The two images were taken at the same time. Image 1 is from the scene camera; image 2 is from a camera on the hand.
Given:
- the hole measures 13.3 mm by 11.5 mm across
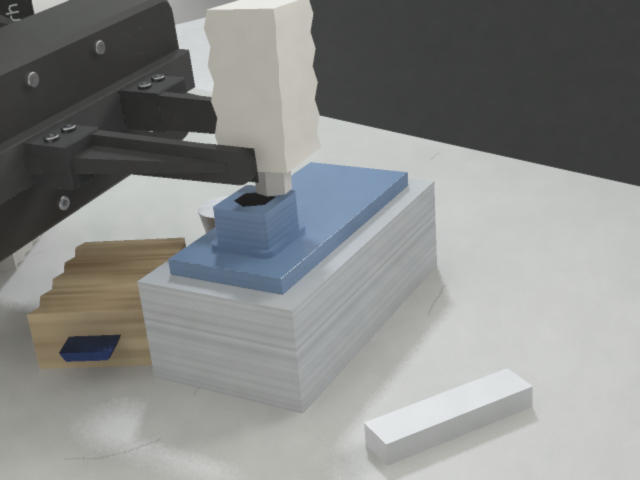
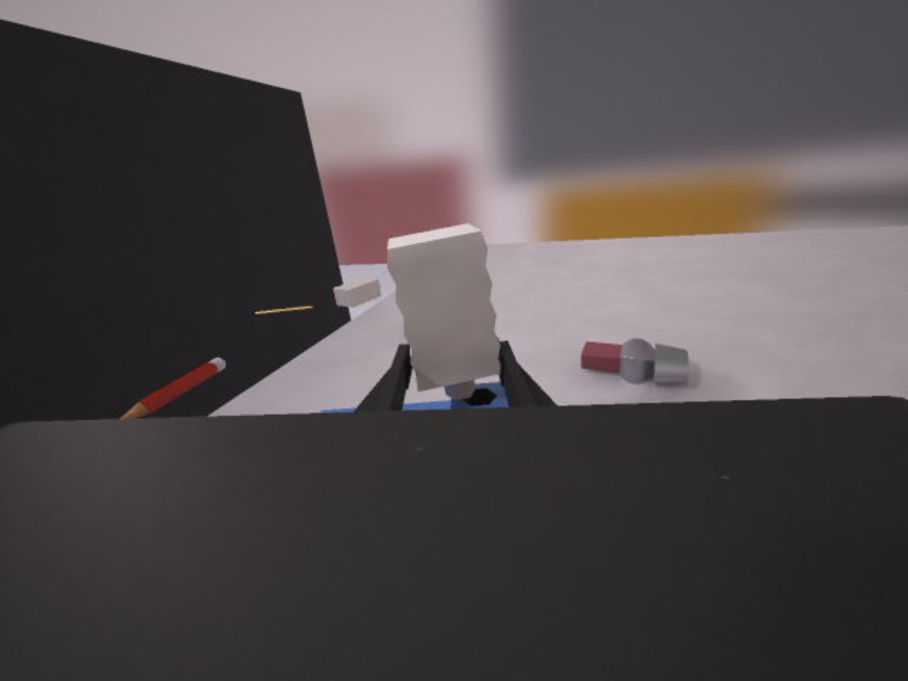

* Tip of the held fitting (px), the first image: [274, 191]
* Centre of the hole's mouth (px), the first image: [254, 199]
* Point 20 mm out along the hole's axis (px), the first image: [247, 137]
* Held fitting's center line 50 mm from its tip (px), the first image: [261, 29]
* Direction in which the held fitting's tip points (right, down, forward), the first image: [0.06, 0.94, 0.34]
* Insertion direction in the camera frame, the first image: [0.08, 0.91, 0.41]
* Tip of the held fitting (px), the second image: [460, 392]
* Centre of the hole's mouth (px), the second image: [479, 396]
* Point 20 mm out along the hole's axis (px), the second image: [474, 347]
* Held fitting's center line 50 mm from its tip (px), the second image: [436, 259]
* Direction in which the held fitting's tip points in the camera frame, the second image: [0.17, 0.90, 0.41]
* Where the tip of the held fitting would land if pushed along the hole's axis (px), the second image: [461, 393]
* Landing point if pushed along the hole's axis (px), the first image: [274, 192]

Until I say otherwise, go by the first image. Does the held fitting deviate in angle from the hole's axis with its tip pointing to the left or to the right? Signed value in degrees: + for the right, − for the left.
-1

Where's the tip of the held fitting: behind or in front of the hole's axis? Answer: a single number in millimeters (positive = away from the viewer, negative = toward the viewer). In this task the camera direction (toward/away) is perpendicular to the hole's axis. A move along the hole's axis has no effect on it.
3.6

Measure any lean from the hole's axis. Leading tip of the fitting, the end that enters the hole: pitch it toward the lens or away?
Away

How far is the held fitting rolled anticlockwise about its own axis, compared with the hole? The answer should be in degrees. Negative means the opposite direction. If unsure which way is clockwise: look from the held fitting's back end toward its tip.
9

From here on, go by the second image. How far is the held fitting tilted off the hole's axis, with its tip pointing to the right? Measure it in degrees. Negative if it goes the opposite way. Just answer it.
4
